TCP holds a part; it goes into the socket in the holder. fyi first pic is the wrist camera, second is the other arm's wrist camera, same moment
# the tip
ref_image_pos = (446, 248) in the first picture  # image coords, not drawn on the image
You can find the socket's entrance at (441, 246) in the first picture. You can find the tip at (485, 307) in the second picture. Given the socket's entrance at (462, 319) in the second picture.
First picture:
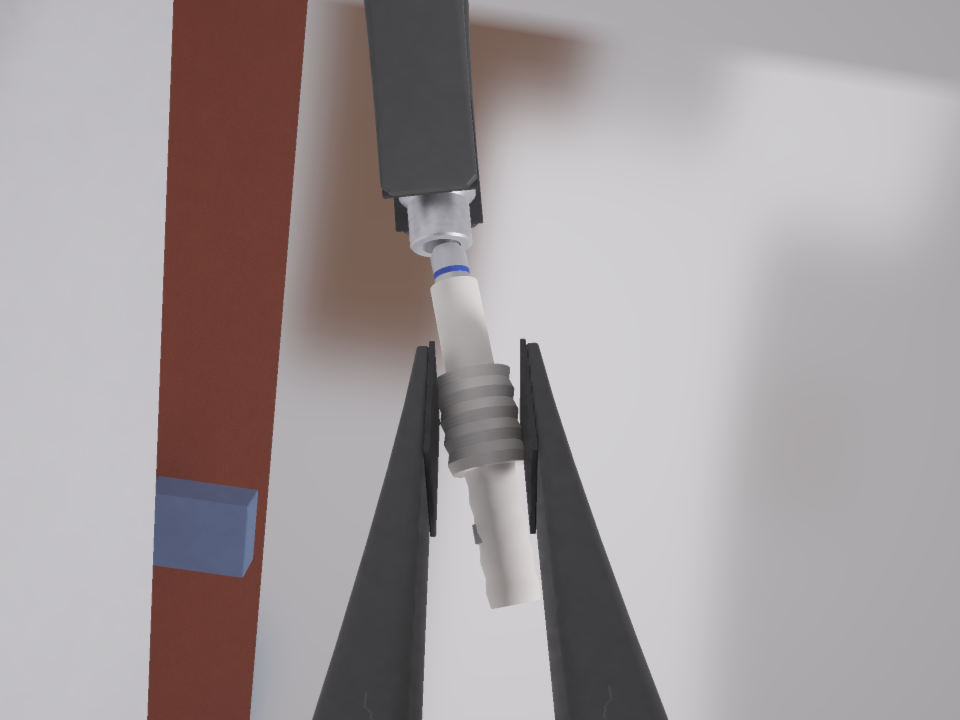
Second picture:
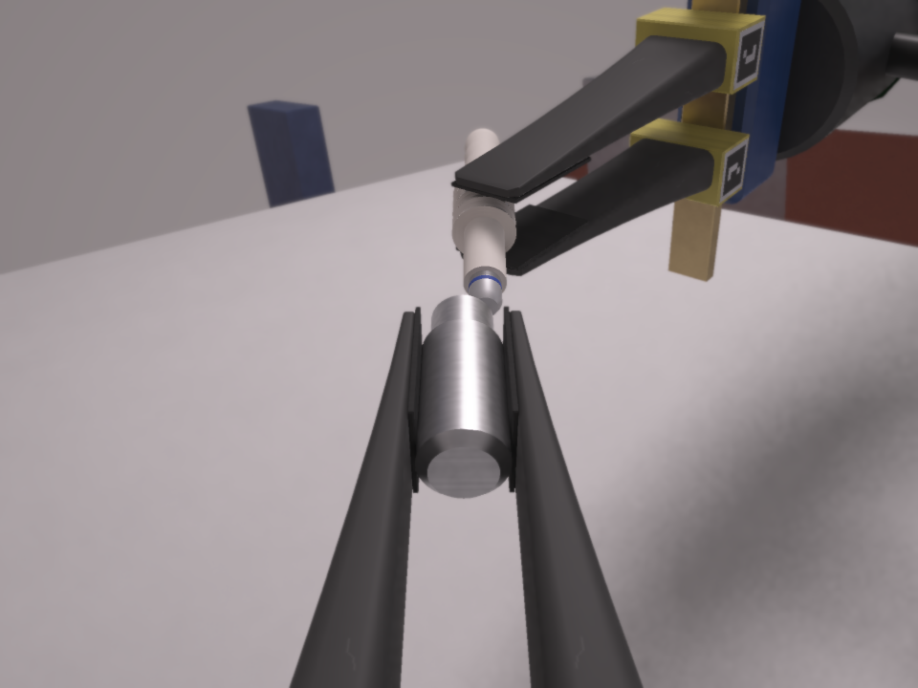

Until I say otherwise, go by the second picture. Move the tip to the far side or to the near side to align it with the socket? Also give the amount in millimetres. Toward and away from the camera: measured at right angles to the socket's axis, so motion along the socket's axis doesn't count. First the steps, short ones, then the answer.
The second picture: tip at (485, 307), socket at (462, 319)
The first picture: tip at (446, 248), socket at (441, 246)
Let g be the gap along the axis, d the offset away from the second picture's camera, and s the offset to the right in the second picture
s ≈ 4.6 mm
In the second picture it looks 2.3 mm out along the axis: 0.57 g - 0.82 d + 0.02 s = 2.3
In the first picture it looks 0.4 mm out along the axis: 0.93 g + 0.02 d - 0.37 s = 0.4
Solving: g = 2.3 mm, d = -1.1 mm
So: far side, 1.1 mm

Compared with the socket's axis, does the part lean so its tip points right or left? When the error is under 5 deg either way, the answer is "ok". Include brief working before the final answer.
Tip at (485, 307)
50 mm back along its center line: (483, 174)
If it were straight, that would be at (479, 193)
The difference has a component of 3.7 px right
At about 4.1 px/mm, that's 3.7 / 4.1 = 0.9 mm
Its back end leans asin(0.9 / 50) = 1° that way, so its tip points left
So: ok

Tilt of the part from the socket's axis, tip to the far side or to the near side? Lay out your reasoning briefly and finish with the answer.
Tip at (485, 307)
50 mm back along its center line: (483, 174)
If it were straight, that would be at (479, 193)
The difference has a component of 19.3 px to the near side
At about 3.77 px/mm, that's 19.3 / 3.77 = 5.1 mm
Its back end leans asin(5.1 / 50) = 6° that way, so its tip points to the far side
So: far side
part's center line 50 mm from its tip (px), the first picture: (498, 513)
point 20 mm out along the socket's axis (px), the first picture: (449, 346)
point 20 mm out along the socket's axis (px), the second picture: (461, 266)
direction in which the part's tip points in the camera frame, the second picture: [-0.01, 0.68, -0.74]
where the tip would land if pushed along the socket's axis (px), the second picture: (485, 314)
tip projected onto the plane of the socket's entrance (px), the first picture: (445, 236)

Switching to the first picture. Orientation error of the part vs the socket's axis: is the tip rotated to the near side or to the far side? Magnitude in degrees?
far side, 1 deg

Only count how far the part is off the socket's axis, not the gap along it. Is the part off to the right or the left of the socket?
It's off to the right.

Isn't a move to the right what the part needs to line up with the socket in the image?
No
